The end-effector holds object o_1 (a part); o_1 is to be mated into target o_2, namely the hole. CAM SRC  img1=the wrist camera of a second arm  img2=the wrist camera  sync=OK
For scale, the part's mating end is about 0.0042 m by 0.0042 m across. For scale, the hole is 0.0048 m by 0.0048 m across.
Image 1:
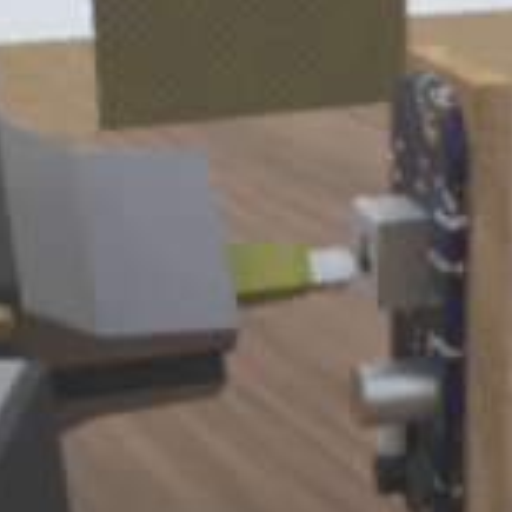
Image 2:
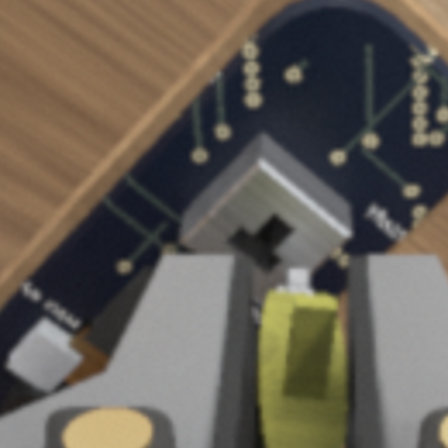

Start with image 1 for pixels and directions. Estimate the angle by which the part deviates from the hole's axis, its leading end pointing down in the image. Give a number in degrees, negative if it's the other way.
-0.2
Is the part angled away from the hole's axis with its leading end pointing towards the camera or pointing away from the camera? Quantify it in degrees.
away, 0.9°
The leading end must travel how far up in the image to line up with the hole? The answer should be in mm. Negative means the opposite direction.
+1.4
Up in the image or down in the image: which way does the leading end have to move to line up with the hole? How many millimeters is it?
up, 1.4 mm
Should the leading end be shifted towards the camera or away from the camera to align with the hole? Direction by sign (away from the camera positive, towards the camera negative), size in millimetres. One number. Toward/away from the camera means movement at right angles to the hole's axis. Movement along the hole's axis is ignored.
+3.6
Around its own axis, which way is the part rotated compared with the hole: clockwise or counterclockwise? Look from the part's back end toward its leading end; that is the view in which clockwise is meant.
counterclockwise
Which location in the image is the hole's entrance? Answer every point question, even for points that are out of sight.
(365, 253)
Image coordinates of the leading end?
(352, 266)
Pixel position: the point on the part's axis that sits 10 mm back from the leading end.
(269, 274)
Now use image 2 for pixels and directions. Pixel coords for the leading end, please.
(295, 282)
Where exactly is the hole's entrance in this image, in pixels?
(265, 240)
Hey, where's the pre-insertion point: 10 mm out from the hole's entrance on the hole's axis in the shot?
(263, 296)
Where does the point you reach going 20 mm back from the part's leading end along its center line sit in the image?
(299, 418)
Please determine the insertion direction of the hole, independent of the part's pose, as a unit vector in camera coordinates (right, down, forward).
[-0.01, -0.46, 0.89]
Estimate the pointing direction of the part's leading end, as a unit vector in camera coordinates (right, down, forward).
[-0.02, -0.47, 0.88]
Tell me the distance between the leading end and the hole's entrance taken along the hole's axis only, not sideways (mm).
2.6 mm
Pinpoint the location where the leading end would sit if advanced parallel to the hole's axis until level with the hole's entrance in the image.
(295, 268)
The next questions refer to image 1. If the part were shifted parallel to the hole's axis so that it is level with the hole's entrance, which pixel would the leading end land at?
(374, 264)
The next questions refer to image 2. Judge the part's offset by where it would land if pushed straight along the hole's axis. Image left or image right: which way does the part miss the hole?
Image right
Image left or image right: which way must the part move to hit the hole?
Image left
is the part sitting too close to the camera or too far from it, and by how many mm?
too far from the camera, 2.7 mm
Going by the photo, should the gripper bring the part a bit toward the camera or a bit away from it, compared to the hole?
A bit toward the camera, 2.7 mm.
